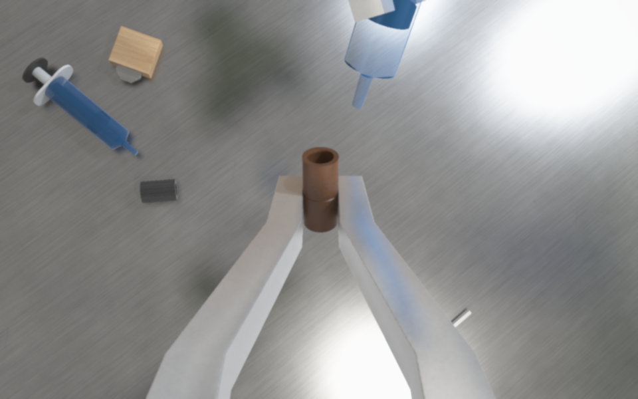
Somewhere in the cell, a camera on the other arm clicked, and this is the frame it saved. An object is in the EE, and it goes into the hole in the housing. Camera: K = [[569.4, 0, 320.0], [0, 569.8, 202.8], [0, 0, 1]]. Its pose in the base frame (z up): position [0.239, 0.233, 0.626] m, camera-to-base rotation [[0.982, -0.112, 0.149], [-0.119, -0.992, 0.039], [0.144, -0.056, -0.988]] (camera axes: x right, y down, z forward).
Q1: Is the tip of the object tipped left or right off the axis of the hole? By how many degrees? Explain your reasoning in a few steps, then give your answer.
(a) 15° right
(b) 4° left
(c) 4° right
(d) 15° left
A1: Tip at [356, 105]
20 mm back along its center line: [376, 47]
If it were straight, that would be at [359, 45]
The difference has a component of 17.2 px right
At about 3.31 px/mm, that's 17.2 / 3.31 = 5.2 mm
Its rear end leans asin(5.2 / 20) = 15° that way, so its tip points left
So: d
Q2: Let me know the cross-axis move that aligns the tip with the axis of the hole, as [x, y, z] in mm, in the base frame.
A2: [-17.0, -17.1, 20.7]
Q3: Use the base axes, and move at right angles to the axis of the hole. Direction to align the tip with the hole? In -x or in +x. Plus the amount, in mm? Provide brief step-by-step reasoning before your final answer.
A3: Move right ≈ -10.6 mm, along [0.97, -0.14, 0.17]
Move away from the camera ≈ -30.0 mm, along [0.22, 0.62, -0.75]
x: -10.6 × 0.97 + -30.0 × 0.22 = -16.9 mm
So: 16.9 mm -x
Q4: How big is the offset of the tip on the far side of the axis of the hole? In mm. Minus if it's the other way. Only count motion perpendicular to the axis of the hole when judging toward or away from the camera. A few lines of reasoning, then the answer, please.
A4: Tip at [356, 105], hole at [320, 156]
Gap along the axis ≈ 0.7 mm
Pushed straight in, it lands at [356, 107]
Its miss has a component of 49.1 px away from the camera
Scale that way ≈ 1.64 px/mm
Offset = 49.1 / 1.64 = 29.9 mm
So: +29.9
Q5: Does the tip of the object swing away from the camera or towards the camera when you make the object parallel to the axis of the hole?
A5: away
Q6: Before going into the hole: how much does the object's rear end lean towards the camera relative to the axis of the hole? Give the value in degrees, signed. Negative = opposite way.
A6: -2
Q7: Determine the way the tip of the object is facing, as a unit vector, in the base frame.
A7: [-0.26, -0.73, -0.63]
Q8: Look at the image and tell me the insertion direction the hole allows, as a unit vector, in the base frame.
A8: [0.00, -0.77, -0.64]
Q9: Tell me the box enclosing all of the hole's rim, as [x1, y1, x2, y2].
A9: [306, 149, 333, 163]
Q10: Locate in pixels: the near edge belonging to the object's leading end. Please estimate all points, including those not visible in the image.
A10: [356, 108]
